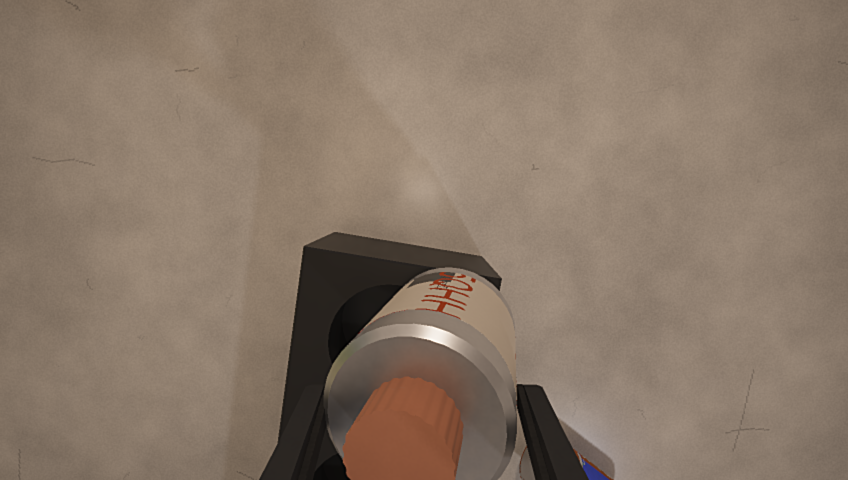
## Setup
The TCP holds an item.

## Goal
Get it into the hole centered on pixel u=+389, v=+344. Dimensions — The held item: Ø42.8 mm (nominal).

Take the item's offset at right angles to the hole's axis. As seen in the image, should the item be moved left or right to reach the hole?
Left
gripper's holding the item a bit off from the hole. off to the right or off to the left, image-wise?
to the right
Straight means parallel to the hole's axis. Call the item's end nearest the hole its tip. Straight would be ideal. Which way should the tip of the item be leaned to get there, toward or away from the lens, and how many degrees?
Away from the lens, 3°
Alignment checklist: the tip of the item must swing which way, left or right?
left
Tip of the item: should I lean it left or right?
Left.
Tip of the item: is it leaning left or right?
Right.
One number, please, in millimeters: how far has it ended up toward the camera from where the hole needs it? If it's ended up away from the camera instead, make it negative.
+8.7 mm
